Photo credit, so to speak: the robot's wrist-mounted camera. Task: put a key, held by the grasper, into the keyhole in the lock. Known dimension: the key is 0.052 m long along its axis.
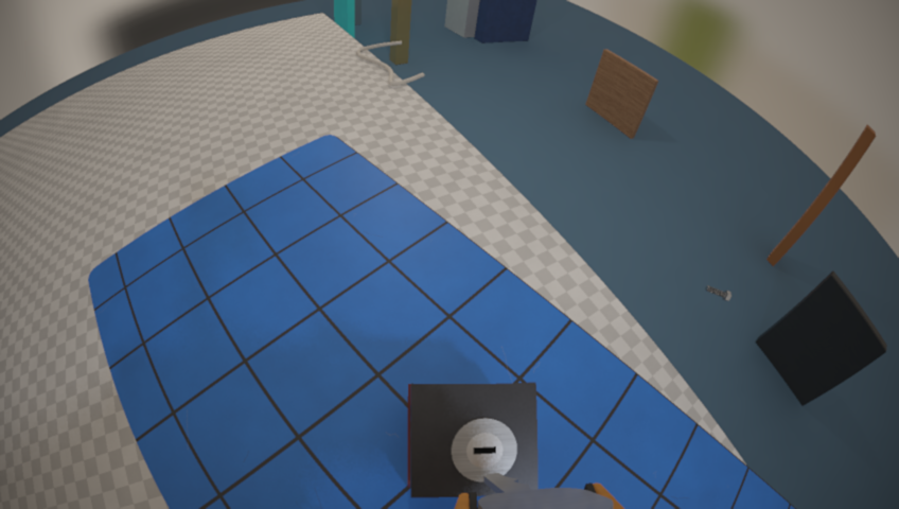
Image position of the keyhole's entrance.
(484, 450)
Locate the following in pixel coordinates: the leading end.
(494, 476)
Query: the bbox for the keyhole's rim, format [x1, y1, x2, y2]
[473, 446, 496, 454]
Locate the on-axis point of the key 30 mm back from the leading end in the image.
(528, 499)
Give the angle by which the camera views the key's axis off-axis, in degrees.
18°
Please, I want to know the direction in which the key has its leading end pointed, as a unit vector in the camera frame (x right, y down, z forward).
[-0.14, 0.37, 0.92]
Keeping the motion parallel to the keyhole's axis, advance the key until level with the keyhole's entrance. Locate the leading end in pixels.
(475, 460)
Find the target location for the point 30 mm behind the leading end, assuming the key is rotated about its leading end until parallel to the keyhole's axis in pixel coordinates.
(524, 499)
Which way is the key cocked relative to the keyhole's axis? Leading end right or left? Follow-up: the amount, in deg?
left, 2°
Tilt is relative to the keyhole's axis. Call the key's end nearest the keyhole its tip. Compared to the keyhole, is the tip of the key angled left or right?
Left.
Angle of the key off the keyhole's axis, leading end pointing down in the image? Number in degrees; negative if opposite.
0
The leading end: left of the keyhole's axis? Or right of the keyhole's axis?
left
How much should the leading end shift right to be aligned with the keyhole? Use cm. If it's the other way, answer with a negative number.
0.37
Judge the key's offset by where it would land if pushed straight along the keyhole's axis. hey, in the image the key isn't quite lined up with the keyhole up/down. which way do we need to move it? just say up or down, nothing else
up
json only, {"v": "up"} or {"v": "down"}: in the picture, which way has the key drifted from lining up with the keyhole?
{"v": "down"}
